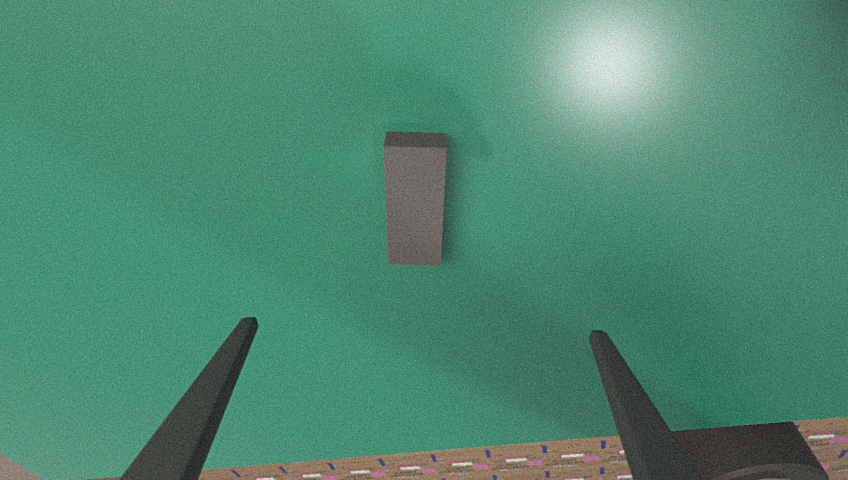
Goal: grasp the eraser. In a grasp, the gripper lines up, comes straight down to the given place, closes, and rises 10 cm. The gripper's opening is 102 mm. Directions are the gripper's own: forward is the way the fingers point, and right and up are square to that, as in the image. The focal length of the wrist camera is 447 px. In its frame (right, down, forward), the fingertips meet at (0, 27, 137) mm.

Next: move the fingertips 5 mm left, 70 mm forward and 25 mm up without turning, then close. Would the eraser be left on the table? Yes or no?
No

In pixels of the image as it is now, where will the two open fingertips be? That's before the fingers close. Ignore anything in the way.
(288, 142) and (547, 151)

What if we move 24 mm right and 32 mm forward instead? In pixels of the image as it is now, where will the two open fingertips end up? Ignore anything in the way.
(350, 256) and (632, 266)

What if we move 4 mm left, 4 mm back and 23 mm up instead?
(219, 274) and (601, 288)

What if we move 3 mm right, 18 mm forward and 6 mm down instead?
(285, 294) and (580, 305)

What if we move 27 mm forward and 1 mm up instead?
(281, 260) and (570, 271)

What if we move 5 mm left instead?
(240, 321) and (572, 333)

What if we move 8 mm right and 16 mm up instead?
(274, 284) and (633, 298)

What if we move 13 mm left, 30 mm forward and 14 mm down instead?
(256, 284) and (525, 294)

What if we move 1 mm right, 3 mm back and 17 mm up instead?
(247, 290) and (613, 303)
